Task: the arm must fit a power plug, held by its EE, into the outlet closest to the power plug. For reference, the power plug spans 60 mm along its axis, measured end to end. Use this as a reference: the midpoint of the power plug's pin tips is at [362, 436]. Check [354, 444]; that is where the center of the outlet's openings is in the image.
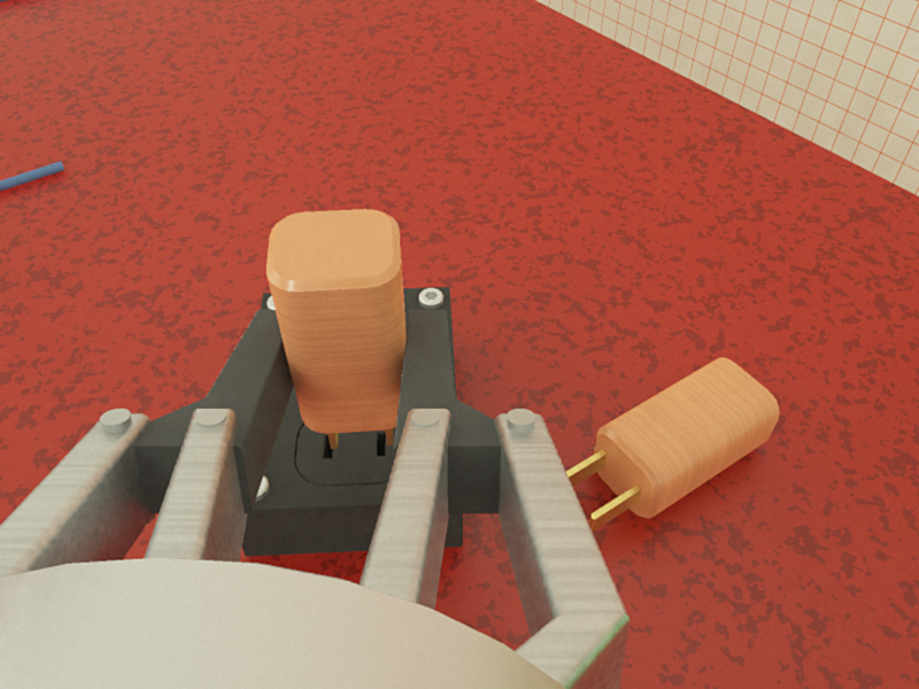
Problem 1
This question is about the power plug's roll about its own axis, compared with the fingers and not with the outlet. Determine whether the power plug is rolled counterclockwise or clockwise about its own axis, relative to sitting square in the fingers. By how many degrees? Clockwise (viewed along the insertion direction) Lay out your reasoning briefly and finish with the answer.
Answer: Across its tip, its midline runs from [331, 438] to [393, 434]
Square in the fingers, that would run from [331, 436] to [393, 436]
So it's rolled about 5° counterclockwise
So: counterclockwise, 5°
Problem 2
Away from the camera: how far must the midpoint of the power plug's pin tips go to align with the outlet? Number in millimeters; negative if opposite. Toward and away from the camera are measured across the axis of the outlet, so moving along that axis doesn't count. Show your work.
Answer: Tip at [362, 436], outlet at [354, 444]
Gap along the axis ≈ 8.6 mm
Pushed straight in, it lands at [365, 458]
Its miss has a component of 14.8 px toward the camera
Scale that way ≈ 3.39 px/mm
Offset = 14.8 / 3.39 = 4.4 mm
So: +4.4
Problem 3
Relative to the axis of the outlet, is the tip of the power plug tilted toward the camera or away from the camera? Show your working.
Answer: If it were straight, the power plug would be seen about 37° from end-on
It's seen about 35° from end-on
Its rear end leans 37 - 35 = 2° toward the camera, so its tip points away from the camera
So: away
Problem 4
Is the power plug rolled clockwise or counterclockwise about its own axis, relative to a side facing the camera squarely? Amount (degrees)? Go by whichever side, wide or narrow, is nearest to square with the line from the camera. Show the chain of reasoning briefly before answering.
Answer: Across its tip, its midline runs from [331, 438] to [393, 434]
Square to the camera, that would run from [331, 441] to [393, 431]
So it's rolled about 7° clockwise
So: clockwise, 7°
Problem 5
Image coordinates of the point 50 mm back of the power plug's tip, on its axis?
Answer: [339, 283]
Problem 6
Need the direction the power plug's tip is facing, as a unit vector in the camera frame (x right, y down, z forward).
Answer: [-0.01, 0.65, 0.76]
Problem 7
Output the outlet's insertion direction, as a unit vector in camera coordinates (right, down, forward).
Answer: [0.00, 0.67, 0.74]
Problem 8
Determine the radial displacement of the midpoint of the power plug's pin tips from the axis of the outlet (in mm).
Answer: 4.8 mm
